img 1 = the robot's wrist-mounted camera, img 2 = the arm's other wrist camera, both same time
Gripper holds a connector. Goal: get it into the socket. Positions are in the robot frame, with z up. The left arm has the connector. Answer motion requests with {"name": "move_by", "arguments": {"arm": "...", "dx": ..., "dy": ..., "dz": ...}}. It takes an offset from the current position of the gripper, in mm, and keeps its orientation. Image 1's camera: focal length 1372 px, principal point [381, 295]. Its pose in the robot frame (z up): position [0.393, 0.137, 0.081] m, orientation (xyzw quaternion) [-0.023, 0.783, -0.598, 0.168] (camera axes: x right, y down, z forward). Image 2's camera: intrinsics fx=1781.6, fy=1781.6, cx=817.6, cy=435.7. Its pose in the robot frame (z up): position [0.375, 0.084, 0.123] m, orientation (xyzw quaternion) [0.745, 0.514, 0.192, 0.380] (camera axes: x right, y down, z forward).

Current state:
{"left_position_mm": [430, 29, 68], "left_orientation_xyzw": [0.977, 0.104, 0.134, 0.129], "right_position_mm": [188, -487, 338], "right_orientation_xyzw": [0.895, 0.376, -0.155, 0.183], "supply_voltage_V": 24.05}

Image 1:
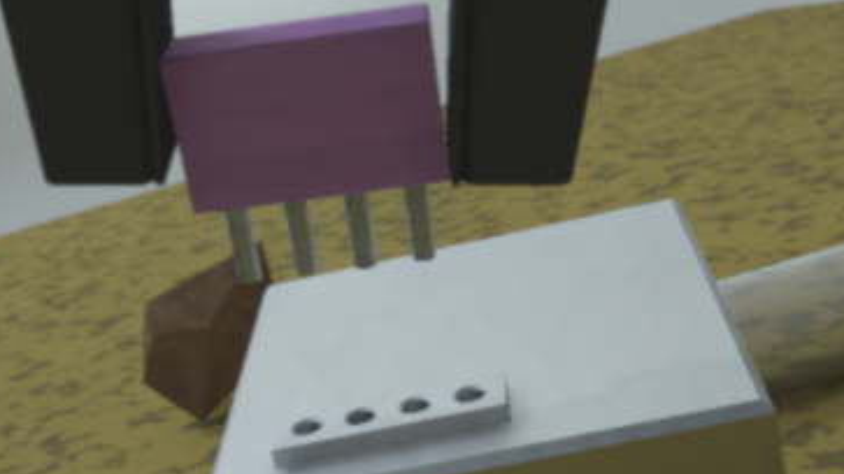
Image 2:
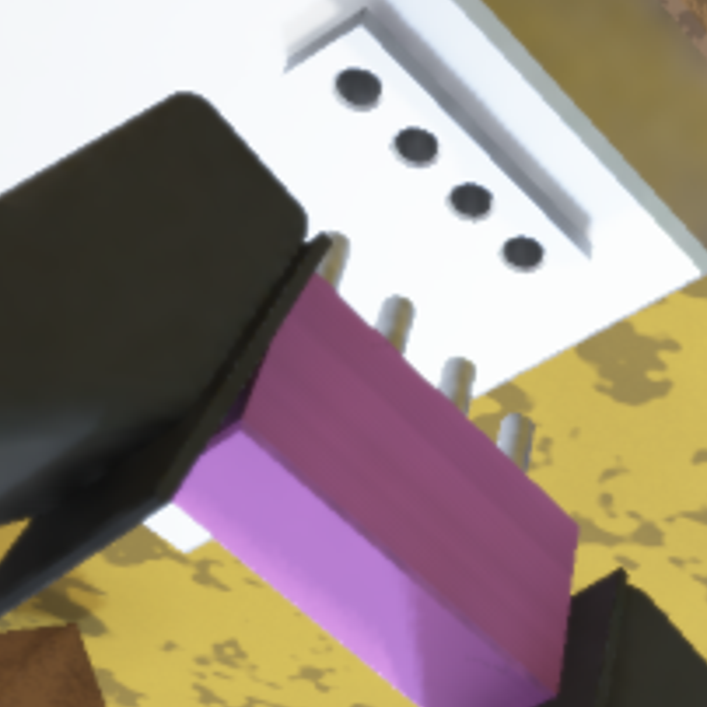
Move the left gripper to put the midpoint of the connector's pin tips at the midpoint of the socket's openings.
{"name": "move_by", "arguments": {"arm": "left", "dx": 0, "dy": -3, "dz": -14}}
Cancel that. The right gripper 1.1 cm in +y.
{"name": "move_by", "arguments": {"arm": "right", "dx": 0, "dy": 11, "dz": 0}}
